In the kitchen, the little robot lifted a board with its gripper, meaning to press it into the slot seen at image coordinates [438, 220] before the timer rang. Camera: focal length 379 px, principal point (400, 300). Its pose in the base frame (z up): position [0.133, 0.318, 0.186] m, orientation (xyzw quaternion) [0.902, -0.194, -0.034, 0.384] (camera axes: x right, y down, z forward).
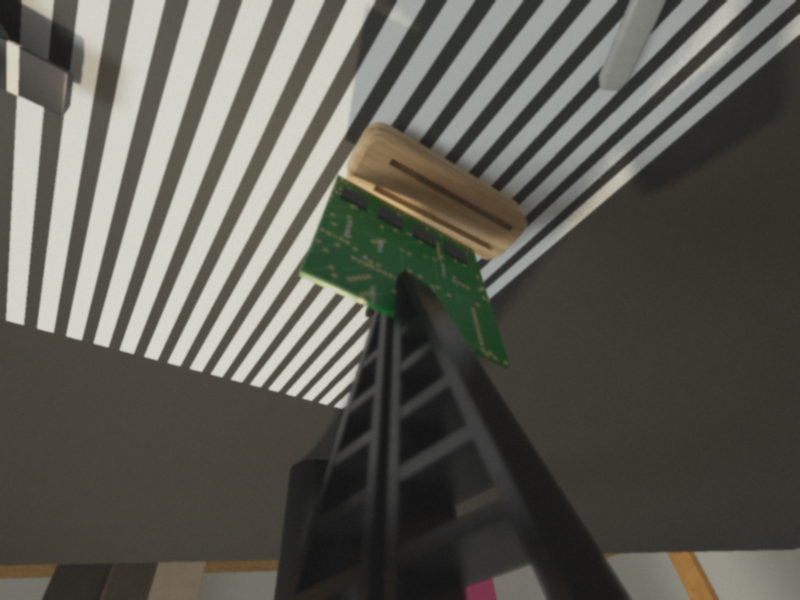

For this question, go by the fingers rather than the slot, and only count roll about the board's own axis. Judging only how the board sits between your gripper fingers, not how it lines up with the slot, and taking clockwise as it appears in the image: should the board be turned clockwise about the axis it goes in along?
Yes

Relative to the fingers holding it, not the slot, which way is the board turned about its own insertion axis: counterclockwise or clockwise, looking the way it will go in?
Counterclockwise

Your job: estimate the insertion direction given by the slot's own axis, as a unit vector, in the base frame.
[0.00, 0.00, -1.00]

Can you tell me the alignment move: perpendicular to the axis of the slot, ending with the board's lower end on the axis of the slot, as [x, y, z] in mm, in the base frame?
[9.4, -12.7, 0.0]

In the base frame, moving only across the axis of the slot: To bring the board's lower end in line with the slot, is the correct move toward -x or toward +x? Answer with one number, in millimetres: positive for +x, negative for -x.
9.4

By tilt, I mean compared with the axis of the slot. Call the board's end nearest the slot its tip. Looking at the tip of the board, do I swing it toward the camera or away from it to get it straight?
Toward

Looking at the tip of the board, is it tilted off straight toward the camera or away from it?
Away

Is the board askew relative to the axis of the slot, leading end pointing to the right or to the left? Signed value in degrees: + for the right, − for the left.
3

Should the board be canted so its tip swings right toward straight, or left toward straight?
Left

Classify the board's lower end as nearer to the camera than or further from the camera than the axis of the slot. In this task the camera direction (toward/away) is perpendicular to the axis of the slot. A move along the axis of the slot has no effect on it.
nearer

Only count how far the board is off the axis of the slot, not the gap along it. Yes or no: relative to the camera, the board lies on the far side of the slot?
No
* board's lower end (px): (408, 215)
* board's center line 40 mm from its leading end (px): (411, 270)
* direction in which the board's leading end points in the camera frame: [0.00, -0.60, 0.80]
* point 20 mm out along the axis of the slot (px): (446, 249)
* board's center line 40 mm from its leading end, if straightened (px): (422, 285)
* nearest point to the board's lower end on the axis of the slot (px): (441, 231)
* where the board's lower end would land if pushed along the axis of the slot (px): (407, 205)
